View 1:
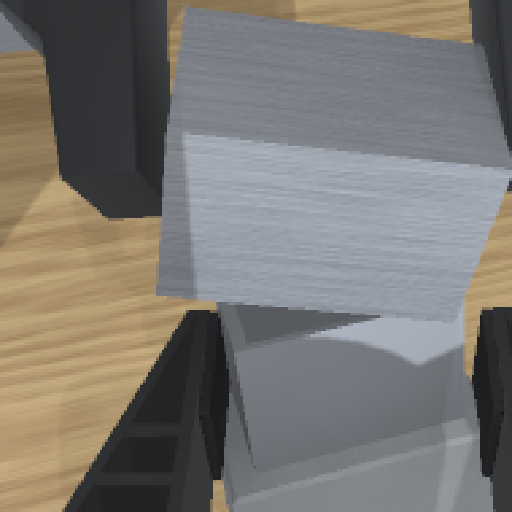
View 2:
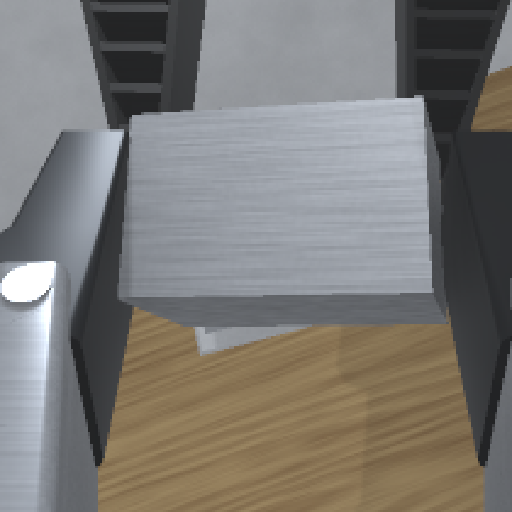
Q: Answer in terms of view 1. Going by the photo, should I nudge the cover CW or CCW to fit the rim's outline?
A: Nudge it 14° CCW.
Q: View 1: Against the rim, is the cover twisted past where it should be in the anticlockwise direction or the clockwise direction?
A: clockwise
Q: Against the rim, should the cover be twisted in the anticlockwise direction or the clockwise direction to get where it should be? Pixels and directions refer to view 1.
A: anticlockwise
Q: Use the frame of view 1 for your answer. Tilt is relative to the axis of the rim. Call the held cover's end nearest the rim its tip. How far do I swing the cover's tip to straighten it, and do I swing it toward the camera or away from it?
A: 10°, toward the camera
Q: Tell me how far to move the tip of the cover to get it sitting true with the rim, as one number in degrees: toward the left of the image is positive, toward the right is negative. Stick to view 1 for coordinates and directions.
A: -13°
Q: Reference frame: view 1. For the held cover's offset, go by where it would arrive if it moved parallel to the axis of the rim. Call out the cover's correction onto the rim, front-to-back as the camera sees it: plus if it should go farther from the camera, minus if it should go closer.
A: +1 mm
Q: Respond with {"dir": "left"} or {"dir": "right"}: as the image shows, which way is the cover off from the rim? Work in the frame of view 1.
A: {"dir": "left"}
